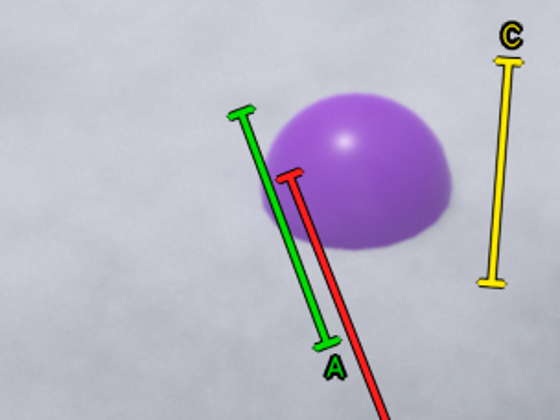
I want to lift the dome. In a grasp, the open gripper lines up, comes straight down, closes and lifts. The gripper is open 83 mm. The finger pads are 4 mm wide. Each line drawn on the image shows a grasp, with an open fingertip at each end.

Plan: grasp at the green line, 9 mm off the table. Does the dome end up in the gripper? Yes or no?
No
